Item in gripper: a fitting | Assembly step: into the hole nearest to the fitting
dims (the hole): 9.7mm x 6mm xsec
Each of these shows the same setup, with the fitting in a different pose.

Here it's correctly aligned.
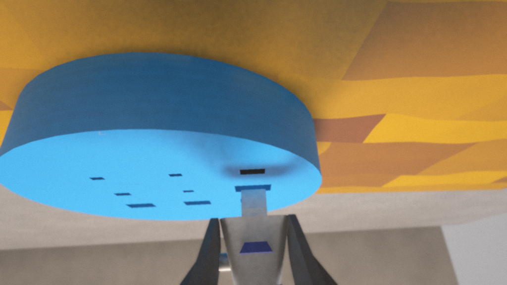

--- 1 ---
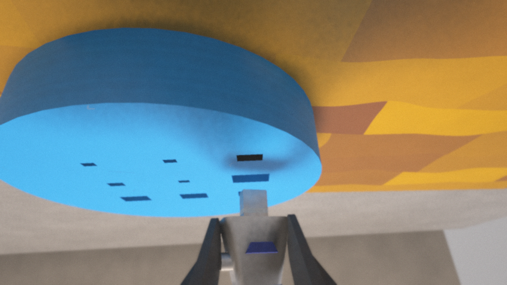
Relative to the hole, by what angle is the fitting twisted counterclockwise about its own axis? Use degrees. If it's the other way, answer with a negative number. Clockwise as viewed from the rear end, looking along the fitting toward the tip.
-17

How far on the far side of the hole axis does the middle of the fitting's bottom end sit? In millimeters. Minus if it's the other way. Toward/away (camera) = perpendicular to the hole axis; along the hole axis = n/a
+6.0
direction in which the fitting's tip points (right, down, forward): [-0.05, -0.91, 0.41]

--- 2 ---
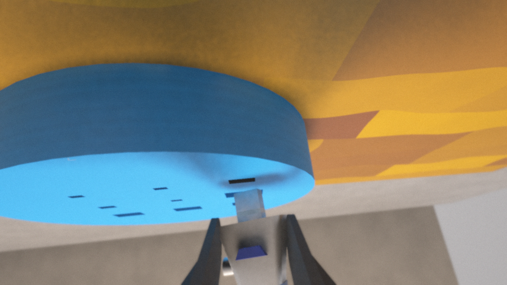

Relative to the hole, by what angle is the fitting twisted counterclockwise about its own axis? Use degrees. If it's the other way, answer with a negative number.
+19

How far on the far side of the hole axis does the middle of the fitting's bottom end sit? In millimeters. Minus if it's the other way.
+1.8
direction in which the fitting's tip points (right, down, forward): [-0.18, -0.94, 0.28]

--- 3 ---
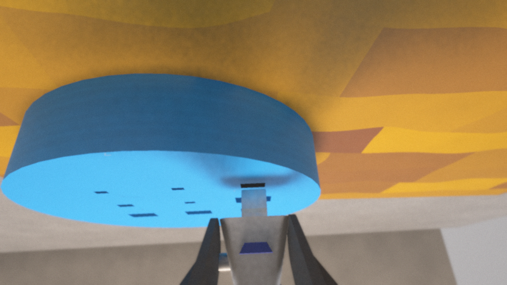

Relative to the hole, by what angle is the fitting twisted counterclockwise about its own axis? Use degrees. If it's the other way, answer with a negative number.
0

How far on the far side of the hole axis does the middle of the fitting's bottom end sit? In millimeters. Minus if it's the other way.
-5.1
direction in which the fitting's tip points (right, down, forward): [-0.04, -0.91, 0.40]

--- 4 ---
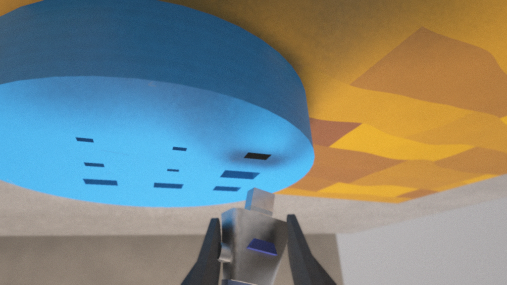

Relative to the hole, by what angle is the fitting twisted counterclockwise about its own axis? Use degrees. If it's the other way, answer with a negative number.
-8

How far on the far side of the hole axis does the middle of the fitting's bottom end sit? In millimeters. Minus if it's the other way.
+2.8
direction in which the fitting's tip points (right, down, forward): [0.15, -0.85, 0.50]

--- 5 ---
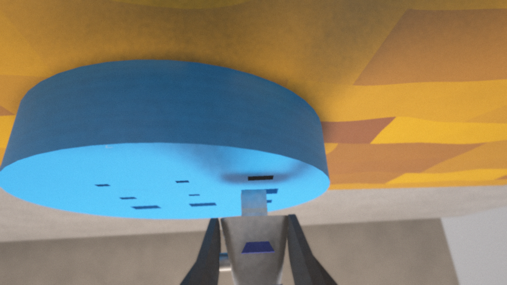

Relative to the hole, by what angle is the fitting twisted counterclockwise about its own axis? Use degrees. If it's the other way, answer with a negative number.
-5

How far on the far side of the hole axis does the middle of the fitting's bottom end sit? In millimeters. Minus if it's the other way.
+0.5
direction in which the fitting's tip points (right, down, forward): [-0.05, -0.91, 0.42]

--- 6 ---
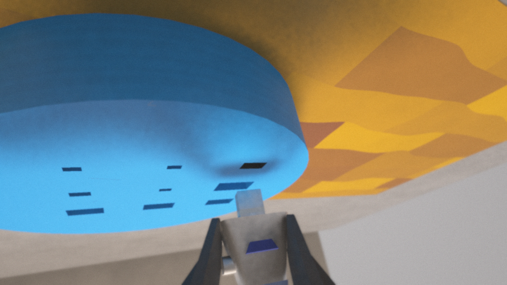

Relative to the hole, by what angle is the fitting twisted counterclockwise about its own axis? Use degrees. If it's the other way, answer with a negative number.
+11

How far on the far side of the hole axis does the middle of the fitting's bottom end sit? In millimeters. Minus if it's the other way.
+1.4
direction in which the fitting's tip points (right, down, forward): [-0.18, -0.89, 0.43]

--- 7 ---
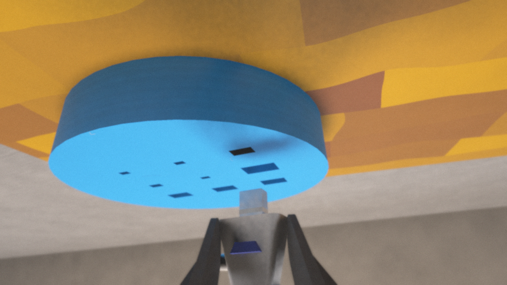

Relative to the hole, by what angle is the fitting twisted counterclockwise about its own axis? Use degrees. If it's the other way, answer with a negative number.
+4

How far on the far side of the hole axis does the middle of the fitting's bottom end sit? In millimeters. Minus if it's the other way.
-2.9
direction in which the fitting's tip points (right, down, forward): [-0.03, -0.90, 0.44]
